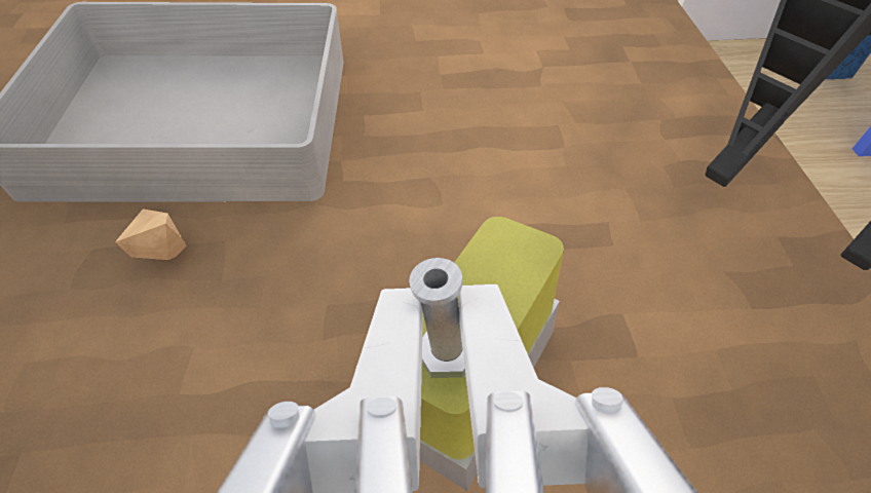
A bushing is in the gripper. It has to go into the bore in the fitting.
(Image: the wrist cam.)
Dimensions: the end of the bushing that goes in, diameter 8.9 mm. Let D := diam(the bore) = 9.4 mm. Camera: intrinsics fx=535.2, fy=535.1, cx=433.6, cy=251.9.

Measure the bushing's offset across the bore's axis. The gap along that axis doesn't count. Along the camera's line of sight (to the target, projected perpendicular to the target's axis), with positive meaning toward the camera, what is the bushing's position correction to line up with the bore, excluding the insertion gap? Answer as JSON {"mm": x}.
{"mm": -5}

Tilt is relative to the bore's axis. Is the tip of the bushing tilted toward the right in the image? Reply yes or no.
yes

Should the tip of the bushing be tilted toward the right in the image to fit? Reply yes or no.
no

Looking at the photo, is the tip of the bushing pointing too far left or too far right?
It's pointing too far right.
